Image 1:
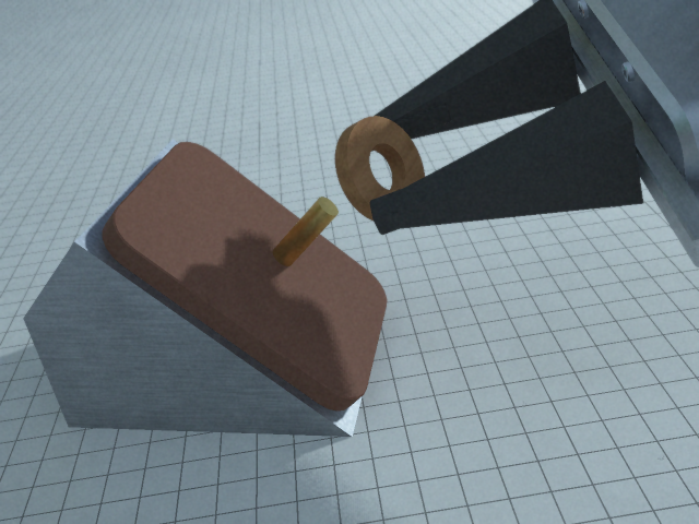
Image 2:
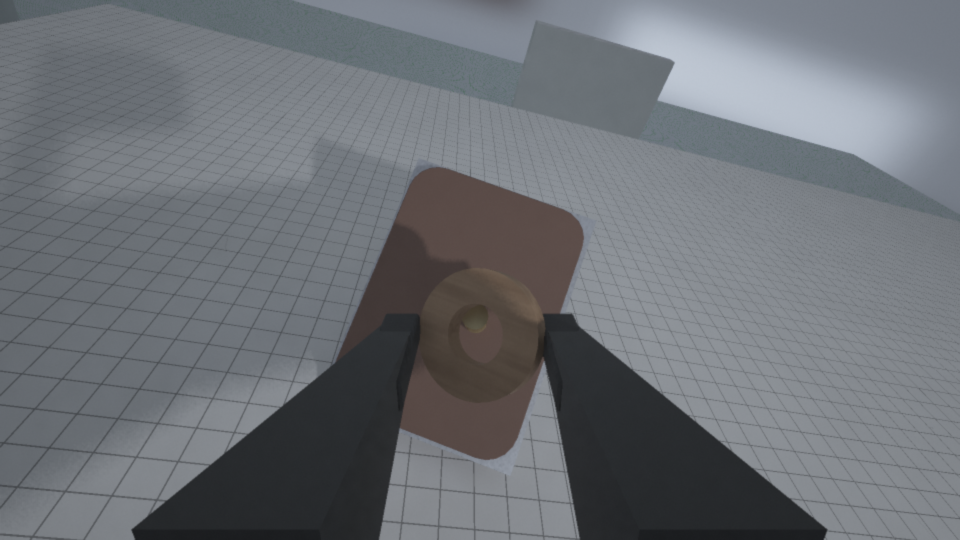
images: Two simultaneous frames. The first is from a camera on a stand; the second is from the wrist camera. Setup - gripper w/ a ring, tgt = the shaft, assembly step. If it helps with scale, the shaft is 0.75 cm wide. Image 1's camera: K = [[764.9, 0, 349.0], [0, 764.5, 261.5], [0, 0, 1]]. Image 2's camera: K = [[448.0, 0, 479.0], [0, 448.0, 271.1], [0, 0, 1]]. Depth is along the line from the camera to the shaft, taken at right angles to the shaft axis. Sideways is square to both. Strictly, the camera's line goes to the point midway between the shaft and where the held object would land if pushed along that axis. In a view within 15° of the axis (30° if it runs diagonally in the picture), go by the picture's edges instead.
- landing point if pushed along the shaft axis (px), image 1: (342, 208)
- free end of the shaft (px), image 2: (474, 315)
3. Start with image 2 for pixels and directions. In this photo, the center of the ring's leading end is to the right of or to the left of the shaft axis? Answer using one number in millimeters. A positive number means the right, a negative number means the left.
3
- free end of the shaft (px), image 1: (328, 206)
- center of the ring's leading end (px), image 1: (374, 172)
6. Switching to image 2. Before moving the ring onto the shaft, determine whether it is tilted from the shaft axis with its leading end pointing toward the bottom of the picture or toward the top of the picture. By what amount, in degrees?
up, 5°
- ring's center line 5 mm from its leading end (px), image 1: (386, 167)
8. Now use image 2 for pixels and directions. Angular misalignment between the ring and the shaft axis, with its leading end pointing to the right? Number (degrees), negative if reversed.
26
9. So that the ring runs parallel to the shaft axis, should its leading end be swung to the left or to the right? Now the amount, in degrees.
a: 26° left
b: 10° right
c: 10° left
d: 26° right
a
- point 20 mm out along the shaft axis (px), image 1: (369, 160)
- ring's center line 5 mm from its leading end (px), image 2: (475, 334)
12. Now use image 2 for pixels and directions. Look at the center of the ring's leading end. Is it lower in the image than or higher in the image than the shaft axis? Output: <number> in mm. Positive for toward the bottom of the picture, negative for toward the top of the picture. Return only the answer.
6
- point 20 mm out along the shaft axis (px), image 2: (474, 309)
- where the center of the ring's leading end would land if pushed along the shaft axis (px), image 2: (484, 335)
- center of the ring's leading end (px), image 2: (484, 333)
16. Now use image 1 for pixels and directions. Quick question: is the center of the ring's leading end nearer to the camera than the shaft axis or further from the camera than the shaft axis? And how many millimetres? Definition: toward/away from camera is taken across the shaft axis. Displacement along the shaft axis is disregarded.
further, 5 mm
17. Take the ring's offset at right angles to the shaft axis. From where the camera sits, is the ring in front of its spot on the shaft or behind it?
behind
